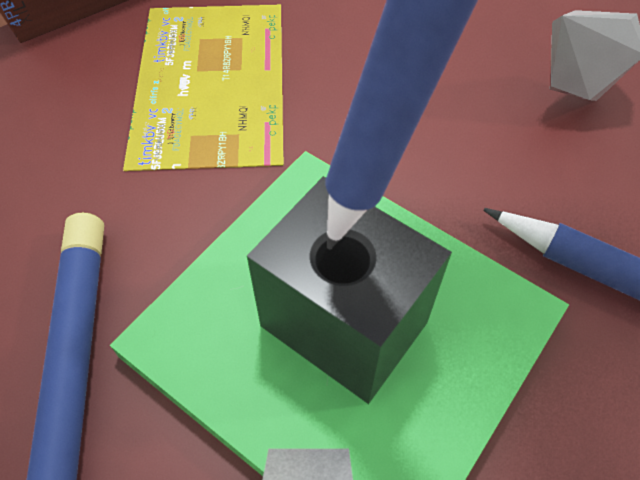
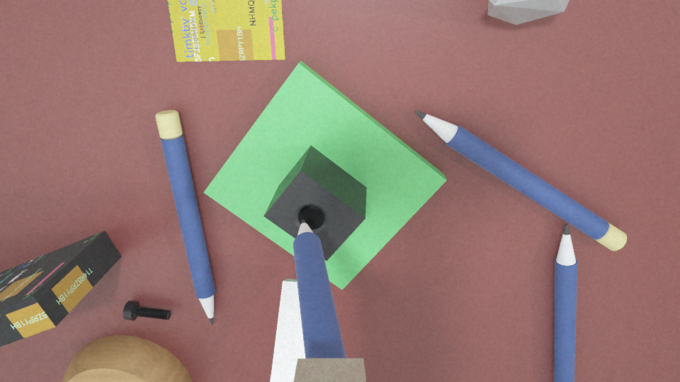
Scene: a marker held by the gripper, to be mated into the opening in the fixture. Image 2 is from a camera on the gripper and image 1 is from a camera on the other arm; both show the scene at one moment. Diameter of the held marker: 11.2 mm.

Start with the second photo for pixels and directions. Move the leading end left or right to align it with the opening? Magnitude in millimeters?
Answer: 3.1 mm right
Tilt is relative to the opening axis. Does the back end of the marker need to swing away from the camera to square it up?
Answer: Yes
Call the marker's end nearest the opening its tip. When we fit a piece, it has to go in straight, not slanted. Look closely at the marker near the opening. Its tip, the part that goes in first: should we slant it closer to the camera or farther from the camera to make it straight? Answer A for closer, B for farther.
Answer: A
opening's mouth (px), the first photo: (342, 256)
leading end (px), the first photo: (329, 247)
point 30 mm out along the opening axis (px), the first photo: (348, 170)
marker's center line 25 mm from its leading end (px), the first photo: (358, 176)
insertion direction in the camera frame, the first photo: [0.00, 0.54, 0.84]
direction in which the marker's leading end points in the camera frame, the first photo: [-0.20, 0.53, 0.82]
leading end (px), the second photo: (303, 220)
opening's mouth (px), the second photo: (310, 218)
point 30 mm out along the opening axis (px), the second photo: (301, 251)
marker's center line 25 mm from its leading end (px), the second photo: (307, 248)
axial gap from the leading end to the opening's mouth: 3.3 mm
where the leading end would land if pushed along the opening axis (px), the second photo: (304, 217)
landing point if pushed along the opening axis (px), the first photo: (329, 254)
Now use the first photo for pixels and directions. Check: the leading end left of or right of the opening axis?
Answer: left
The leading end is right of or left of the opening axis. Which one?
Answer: left
